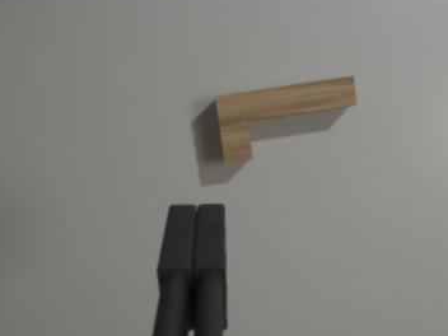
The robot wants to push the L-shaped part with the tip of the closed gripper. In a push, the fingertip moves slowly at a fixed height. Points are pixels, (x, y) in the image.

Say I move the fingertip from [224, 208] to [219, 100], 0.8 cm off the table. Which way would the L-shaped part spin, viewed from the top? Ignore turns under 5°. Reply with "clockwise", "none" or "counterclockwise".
clockwise
